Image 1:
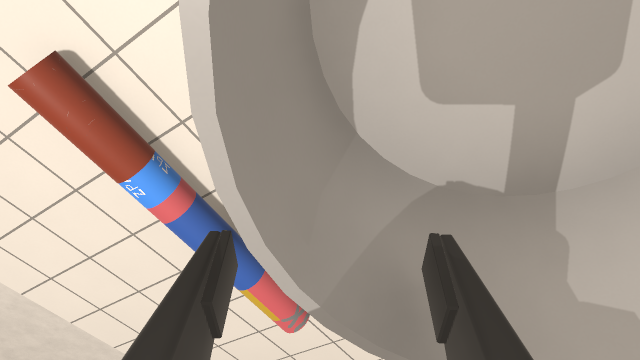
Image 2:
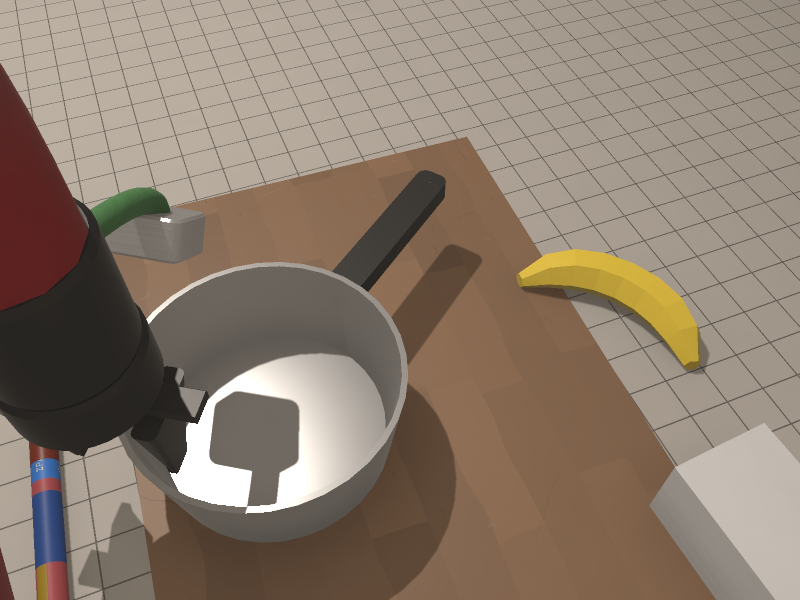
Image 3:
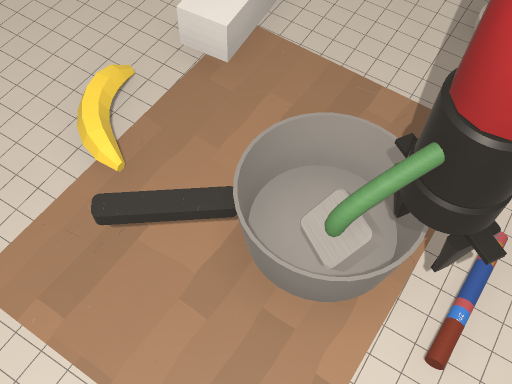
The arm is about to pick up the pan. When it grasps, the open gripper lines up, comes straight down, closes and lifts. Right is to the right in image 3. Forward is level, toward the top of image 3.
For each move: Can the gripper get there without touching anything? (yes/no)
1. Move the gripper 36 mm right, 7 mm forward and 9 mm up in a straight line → no
